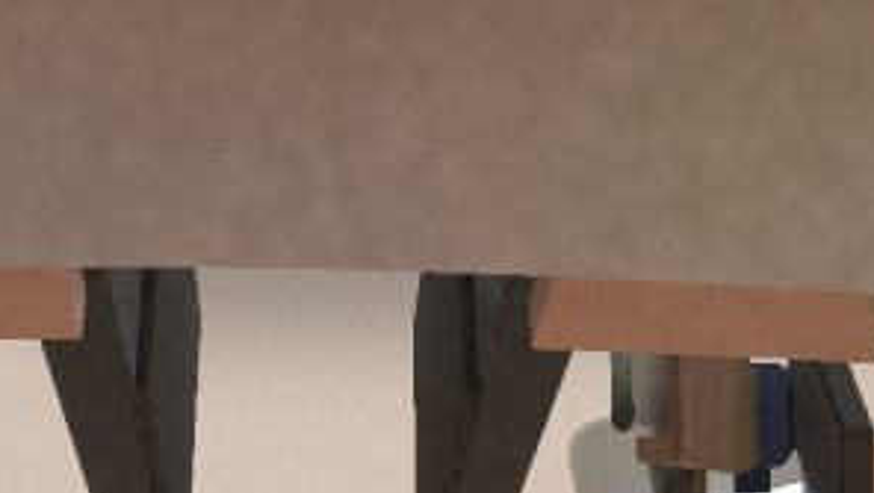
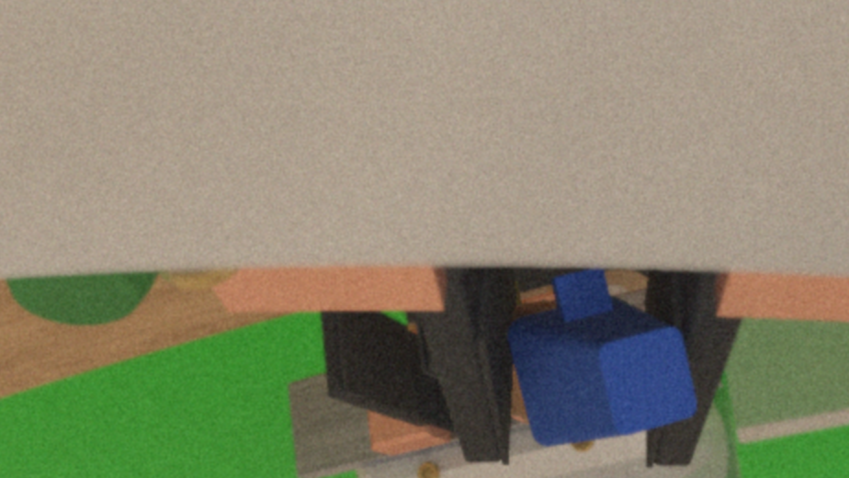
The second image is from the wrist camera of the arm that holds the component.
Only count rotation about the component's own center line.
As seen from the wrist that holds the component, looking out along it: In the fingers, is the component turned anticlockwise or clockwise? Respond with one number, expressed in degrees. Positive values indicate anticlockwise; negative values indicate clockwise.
15
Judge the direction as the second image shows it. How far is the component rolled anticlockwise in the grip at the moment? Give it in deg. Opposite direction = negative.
15
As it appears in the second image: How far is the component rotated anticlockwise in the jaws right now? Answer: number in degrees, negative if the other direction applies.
15
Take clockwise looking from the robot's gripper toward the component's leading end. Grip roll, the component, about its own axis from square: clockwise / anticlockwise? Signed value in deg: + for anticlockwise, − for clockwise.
15
